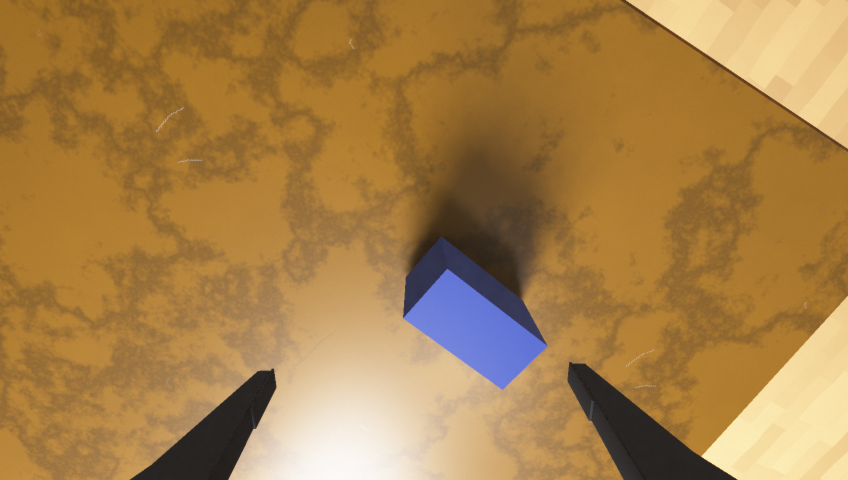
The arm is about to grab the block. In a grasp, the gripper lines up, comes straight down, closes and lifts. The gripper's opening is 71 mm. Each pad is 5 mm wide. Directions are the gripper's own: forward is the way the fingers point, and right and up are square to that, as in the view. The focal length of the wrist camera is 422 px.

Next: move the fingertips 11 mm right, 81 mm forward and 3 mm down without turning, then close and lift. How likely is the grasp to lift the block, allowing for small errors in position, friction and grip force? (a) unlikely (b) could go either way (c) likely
a

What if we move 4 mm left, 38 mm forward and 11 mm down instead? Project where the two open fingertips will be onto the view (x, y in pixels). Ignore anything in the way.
[303, 336] and [515, 332]

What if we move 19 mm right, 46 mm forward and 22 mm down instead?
[376, 352] and [572, 347]

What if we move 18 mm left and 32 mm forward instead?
[249, 316] and [475, 311]

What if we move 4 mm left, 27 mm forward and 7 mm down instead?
[291, 344] and [522, 339]

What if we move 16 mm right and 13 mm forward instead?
[351, 347] and [612, 341]

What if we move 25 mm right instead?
[380, 375] and [671, 369]
